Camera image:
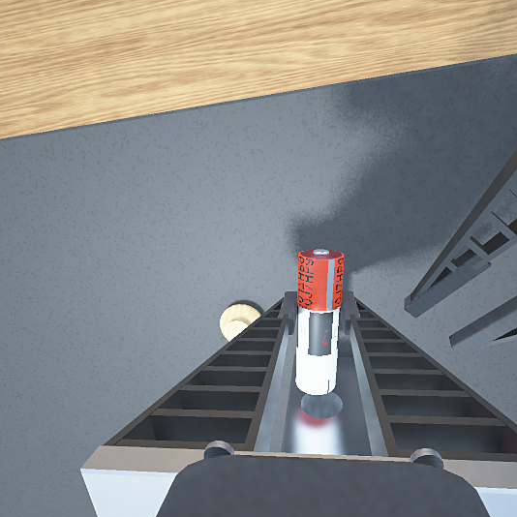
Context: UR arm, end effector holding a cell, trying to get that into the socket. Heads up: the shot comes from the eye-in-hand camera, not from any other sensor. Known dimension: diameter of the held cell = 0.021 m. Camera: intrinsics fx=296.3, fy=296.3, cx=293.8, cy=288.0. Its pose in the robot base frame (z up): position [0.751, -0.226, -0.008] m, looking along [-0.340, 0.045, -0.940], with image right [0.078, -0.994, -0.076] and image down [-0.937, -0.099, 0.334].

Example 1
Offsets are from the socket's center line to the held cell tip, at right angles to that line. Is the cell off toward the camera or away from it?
away
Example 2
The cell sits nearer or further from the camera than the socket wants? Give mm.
Further, 3 mm.
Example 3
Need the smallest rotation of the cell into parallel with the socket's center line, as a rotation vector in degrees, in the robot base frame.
[0, 0, 3]
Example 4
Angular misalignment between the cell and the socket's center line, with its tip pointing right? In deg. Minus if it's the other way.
-3
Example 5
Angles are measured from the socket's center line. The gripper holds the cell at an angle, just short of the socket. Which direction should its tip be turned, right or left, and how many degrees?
Right, 3 degrees
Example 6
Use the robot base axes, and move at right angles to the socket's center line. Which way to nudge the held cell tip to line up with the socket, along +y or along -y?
-y
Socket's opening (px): (321, 403)
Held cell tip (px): (315, 382)
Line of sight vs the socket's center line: 49 degrees
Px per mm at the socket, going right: 1.9
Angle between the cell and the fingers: 90 degrees
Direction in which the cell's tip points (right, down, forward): [-0.01, 0.94, 0.34]
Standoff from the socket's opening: 11 mm
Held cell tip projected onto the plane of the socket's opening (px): (315, 399)
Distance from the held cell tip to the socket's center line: 4 mm
